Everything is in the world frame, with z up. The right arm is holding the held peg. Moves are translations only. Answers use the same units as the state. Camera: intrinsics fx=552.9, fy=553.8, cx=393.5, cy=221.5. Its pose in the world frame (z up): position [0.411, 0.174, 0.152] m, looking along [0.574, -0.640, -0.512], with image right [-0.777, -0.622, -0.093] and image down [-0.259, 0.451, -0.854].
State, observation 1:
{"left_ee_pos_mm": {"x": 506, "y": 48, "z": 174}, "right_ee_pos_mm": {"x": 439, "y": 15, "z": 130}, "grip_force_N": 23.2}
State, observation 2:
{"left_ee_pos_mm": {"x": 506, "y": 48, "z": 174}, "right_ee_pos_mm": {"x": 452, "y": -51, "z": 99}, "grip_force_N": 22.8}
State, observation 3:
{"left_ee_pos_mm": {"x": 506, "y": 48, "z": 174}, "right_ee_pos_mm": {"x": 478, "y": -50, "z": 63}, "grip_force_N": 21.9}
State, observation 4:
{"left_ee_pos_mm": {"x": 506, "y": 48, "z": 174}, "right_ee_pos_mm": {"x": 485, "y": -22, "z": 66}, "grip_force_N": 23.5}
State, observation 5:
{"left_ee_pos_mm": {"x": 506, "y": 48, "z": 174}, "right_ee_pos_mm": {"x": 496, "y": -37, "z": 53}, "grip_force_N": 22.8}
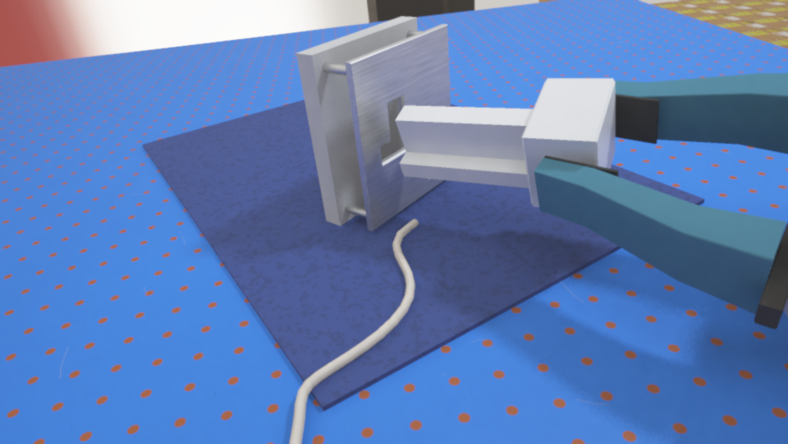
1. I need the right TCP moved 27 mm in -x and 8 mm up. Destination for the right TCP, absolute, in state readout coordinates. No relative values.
{"x": 469, "y": -37, "z": 61}
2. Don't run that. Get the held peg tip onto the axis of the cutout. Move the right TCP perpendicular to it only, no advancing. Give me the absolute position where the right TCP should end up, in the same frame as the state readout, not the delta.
{"x": 496, "y": -43, "z": 53}
